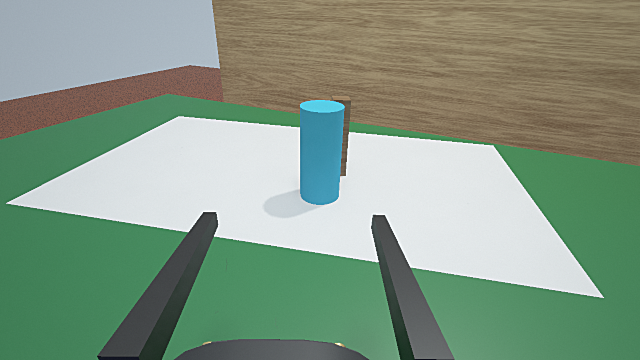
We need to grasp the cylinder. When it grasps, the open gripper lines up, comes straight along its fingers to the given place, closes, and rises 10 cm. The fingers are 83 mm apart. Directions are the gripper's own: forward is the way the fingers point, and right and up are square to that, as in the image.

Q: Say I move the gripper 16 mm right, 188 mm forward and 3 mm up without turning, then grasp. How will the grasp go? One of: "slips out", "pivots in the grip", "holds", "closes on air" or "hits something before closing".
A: holds

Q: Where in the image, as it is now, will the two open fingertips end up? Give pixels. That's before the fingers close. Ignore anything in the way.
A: (282, 111) and (360, 113)

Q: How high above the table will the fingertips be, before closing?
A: 104 mm

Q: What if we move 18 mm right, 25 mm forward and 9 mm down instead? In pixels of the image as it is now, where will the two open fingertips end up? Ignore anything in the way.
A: (259, 206) and (392, 208)

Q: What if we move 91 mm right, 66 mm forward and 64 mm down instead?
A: (361, 236) and (461, 238)
